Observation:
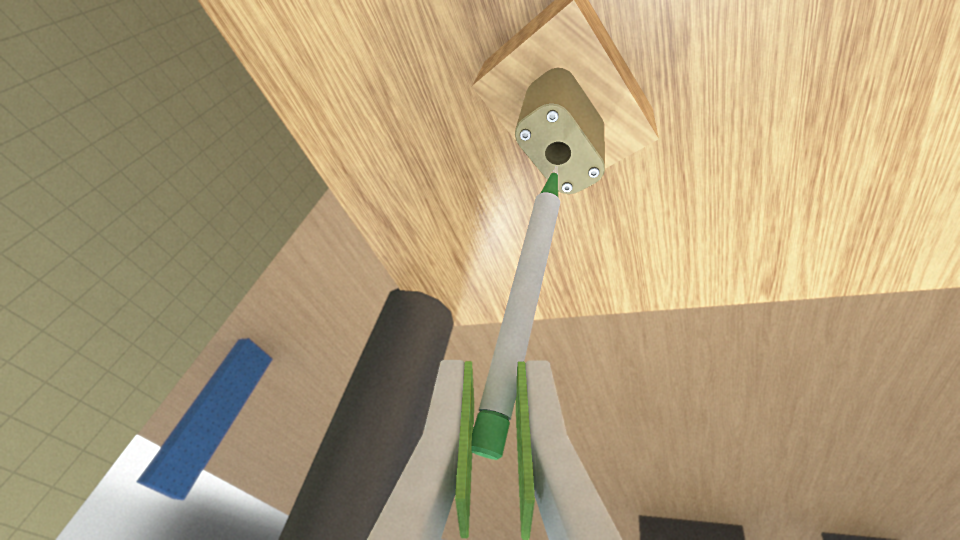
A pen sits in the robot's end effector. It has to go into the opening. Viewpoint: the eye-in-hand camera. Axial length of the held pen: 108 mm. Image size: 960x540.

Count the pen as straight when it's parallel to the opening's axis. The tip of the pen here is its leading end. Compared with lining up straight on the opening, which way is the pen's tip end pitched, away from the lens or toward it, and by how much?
Toward the lens, 13°
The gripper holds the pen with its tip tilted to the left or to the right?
The tip is tilted to the right.
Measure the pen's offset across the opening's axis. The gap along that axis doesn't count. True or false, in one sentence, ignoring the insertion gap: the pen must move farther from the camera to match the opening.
False, it must not move farther from the camera.
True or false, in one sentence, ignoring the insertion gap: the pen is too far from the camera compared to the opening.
True, it is too far from the camera.
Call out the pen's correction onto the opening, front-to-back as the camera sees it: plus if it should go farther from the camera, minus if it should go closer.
-1.2 mm
